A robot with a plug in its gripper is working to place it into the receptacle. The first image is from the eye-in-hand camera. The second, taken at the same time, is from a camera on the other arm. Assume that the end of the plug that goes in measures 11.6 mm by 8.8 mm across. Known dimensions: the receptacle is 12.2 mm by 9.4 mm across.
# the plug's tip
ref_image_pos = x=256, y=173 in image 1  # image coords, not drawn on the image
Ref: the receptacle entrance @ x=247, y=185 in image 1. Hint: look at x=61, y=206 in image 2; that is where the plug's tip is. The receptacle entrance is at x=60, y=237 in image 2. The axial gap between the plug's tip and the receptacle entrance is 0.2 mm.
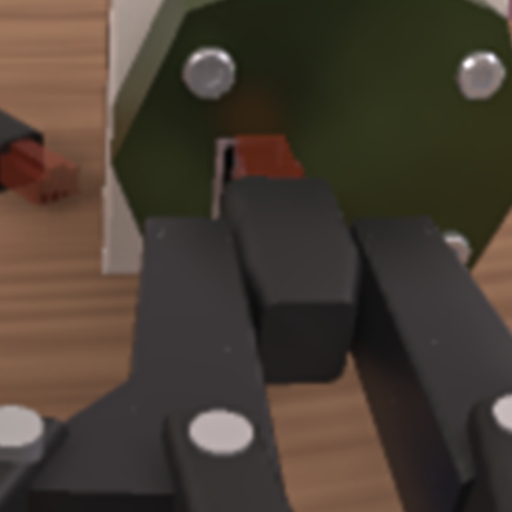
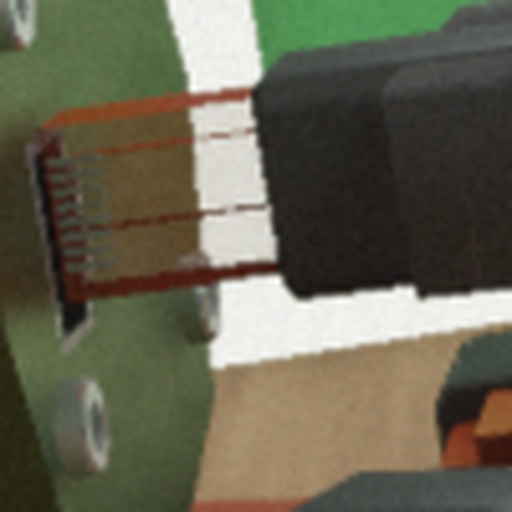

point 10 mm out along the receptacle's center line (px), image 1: x=256, y=220
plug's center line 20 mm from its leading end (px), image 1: x=278, y=249
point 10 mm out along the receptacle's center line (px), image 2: x=208, y=217
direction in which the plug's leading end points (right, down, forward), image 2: [-0.97, 0.14, 0.21]
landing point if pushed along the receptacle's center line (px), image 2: x=59, y=206
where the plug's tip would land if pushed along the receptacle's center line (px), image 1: x=256, y=173

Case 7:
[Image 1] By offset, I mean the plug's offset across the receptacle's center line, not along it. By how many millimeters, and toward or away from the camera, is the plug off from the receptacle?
1.4 mm toward the camera.

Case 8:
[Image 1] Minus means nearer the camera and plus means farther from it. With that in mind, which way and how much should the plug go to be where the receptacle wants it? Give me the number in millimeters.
+1.4 mm

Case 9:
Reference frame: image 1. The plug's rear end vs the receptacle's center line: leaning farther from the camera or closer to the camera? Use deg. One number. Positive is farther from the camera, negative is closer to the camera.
0

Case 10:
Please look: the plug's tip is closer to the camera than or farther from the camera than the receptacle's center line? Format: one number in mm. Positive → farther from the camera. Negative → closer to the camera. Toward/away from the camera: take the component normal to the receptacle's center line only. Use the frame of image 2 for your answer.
0.8

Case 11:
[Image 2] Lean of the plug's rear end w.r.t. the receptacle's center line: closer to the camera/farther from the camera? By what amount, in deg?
0°
